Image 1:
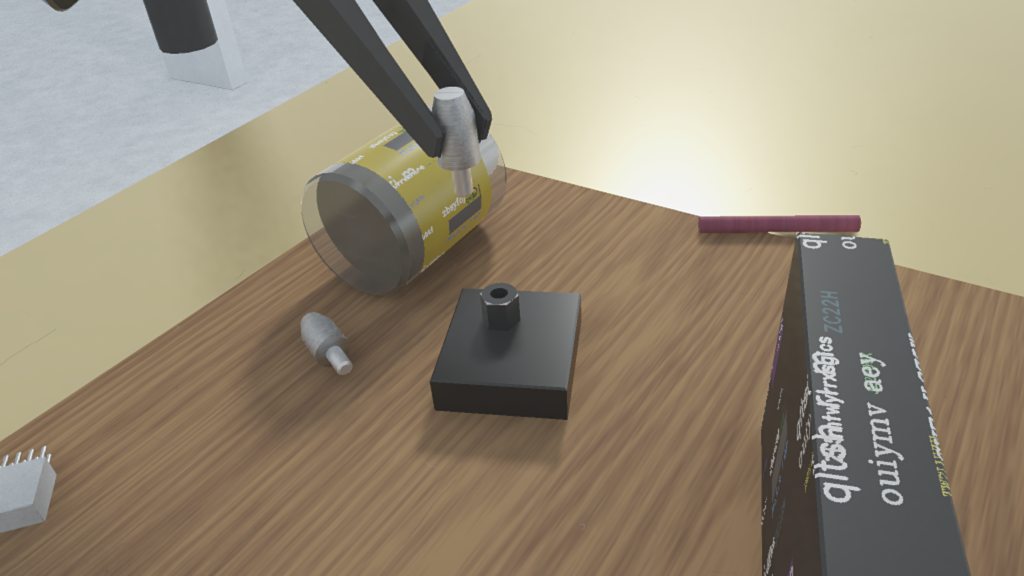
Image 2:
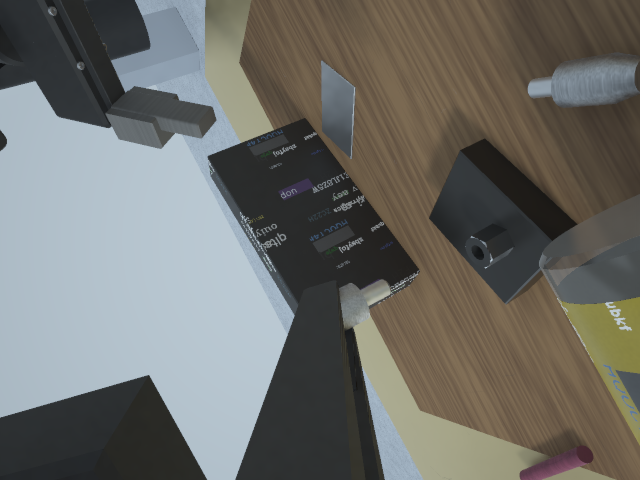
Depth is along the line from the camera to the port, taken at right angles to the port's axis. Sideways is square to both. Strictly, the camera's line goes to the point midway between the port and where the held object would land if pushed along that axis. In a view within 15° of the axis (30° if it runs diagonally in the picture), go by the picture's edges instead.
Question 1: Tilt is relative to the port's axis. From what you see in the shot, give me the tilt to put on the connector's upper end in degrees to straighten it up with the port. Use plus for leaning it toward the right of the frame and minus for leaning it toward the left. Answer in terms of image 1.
2°
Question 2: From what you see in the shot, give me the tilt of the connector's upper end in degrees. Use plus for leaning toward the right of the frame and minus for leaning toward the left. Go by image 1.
-2°
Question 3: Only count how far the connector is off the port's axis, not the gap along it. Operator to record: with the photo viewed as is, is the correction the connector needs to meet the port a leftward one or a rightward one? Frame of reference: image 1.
Rightward
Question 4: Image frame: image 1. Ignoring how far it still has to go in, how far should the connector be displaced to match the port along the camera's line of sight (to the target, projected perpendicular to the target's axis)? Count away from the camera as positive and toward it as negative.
+2.1 mm
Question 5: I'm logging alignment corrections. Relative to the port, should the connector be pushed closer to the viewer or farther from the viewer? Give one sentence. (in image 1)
It should be pushed farther from the viewer.
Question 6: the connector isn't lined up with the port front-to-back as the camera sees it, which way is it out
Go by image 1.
forward, toward the camera
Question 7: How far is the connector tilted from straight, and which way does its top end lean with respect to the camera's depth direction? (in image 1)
2 degrees, top end toward the camera
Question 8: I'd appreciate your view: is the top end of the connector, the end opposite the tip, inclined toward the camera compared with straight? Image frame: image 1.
Yes
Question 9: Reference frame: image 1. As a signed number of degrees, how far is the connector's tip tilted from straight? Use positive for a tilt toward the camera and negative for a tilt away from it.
-2°
